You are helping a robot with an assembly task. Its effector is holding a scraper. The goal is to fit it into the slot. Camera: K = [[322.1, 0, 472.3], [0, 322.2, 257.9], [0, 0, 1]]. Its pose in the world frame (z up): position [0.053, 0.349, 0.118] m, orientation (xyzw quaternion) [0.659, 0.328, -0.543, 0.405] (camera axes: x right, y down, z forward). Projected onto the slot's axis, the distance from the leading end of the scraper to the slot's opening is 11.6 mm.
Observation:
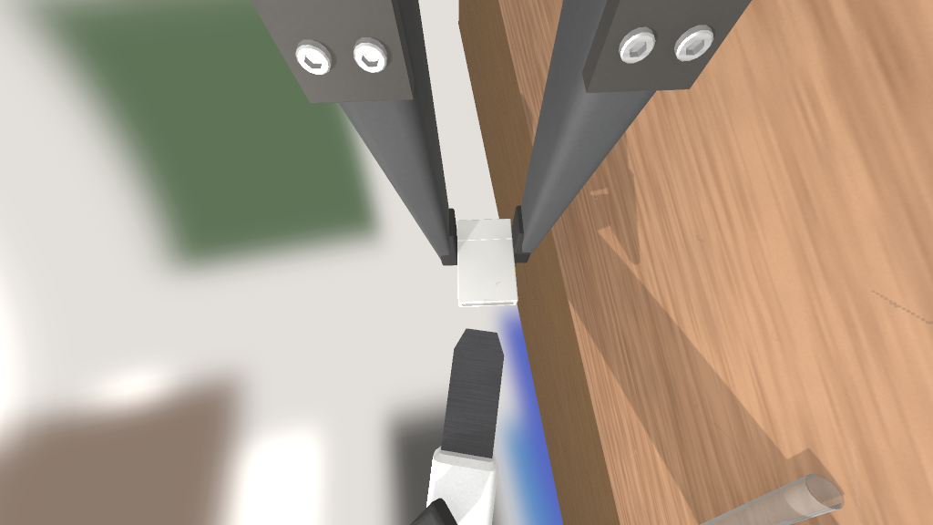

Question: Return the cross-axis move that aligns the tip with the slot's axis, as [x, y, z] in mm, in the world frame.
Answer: [0.3, -5.0, -3.2]

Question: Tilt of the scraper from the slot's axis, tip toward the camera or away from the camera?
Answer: toward

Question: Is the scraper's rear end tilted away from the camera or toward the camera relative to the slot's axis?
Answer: away

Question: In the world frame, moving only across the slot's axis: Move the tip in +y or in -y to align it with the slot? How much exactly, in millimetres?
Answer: -y, 5.0 mm

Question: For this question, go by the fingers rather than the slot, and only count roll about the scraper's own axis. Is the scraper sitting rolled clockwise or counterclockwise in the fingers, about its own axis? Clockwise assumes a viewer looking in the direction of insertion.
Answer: clockwise

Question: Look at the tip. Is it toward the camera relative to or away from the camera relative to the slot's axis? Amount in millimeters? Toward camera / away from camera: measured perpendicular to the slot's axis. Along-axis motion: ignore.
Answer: toward, 5.1 mm

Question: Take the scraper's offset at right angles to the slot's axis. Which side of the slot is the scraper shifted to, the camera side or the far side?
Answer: The camera side, 5.1 mm.

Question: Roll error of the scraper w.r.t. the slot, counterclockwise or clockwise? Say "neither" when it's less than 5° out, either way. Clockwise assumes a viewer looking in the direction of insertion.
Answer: neither

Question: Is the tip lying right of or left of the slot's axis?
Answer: left

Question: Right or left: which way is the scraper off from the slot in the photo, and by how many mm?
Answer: Left, 3.0 mm
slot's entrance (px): (487, 304)
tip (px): (481, 330)
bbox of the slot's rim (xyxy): [461, 301, 514, 306]
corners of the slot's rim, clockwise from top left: (461, 303), (514, 301), (513, 304), (462, 306)
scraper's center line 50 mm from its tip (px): (464, 469)
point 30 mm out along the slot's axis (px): (492, 383)
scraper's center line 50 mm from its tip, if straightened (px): (488, 490)
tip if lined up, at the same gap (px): (489, 332)
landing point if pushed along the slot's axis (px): (480, 300)
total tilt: 21°
